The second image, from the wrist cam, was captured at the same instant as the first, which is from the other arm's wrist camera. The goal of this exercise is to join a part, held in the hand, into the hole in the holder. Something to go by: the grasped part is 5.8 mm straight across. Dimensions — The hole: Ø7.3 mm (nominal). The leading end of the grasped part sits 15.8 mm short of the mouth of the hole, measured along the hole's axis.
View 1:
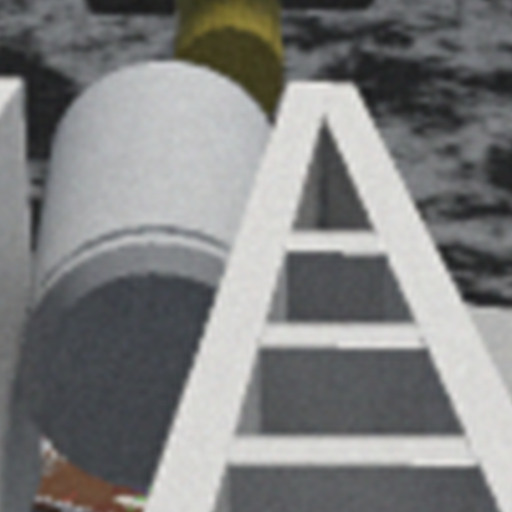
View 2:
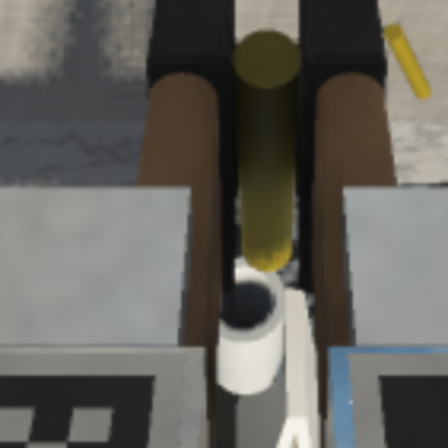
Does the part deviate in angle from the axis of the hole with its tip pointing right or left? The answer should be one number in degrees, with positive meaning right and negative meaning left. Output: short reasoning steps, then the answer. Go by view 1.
Tip at (229, 79)
10 mm back along its center line: (228, 24)
If it were straight, that would be at (228, 24)
The difference has a component of 0.0 px right
At about 18.16 px/mm, that's 0.0 / 18.16 = 0.0 mm
Its tail end leans asin(0.0 / 10) = 0° that way
Final answer: 0

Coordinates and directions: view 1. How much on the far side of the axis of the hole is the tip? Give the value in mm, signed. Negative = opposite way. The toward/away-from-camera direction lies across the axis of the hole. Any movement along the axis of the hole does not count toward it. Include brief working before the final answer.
View 1: tip at (229, 79), hole at (165, 171)
View 2: tip at (266, 247), hole at (243, 299)
Let g be the gap along the axis, d the offset away from view 1's camera, and s the offset to the right in view 1
s ≈ 3.0 mm
In view 1 it looks 5.0 mm out along the axis: 0.34 g - 0.94 d + 0.03 s = 5.0
In view 2 it looks 5.5 mm out along the axis: 0.32 g + 0.95 d - 0.01 s = 5.5
Solving: g = 15.8 mm, d = 0.5 mm
Final answer: 0.5

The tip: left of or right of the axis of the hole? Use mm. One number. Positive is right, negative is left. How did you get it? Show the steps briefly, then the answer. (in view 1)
Tip at (229, 79), hole at (165, 171)
Gap along the axis ≈ 15.8 mm
Pushed straight in, it lands at (229, 182)
Its miss has a component of 64.3 px right
Scale that way ≈ 21.24 px/mm
Offset = 64.3 / 21.24 = 3.0 mm
Final answer: 3.0

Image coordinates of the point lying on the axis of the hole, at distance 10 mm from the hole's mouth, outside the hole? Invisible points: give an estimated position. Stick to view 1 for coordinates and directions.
(169, 104)

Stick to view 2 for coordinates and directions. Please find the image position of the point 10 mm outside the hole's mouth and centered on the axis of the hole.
(241, 271)

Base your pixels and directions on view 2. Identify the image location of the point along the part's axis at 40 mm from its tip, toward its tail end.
(266, 78)

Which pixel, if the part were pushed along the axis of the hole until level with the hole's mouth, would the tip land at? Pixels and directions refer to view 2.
(266, 294)

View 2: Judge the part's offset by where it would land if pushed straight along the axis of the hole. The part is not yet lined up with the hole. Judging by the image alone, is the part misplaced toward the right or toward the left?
Toward the right
